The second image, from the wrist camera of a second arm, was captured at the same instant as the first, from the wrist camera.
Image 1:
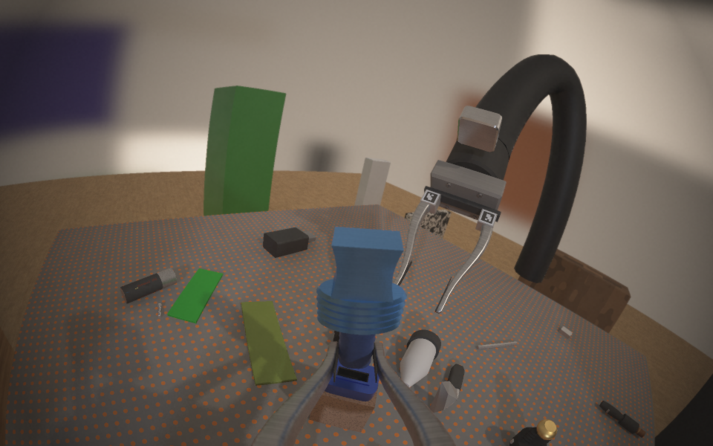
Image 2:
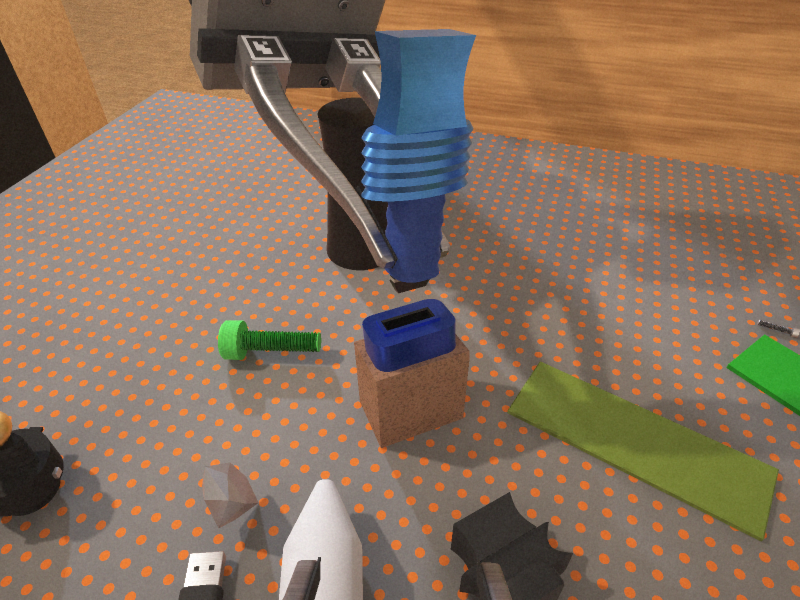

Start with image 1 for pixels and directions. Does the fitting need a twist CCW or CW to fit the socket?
It needs a 9° twist CW.

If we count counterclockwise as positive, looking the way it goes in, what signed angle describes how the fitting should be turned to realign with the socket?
-9°

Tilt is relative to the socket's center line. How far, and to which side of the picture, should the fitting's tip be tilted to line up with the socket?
7° to the left
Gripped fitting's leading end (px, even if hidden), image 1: (354, 362)
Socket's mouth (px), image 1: (353, 374)
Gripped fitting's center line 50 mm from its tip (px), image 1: (360, 305)
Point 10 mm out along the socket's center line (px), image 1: (356, 366)
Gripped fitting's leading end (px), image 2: (410, 288)
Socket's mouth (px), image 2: (408, 318)
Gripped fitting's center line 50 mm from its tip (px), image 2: (418, 156)
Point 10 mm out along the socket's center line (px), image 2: (406, 297)
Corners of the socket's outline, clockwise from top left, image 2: (382, 321), (427, 308), (433, 315), (388, 329)
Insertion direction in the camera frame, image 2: [0.07, 0.82, 0.57]
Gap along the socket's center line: 13.7 mm
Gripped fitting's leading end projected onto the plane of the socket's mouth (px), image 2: (412, 317)
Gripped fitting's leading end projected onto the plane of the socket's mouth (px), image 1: (350, 373)
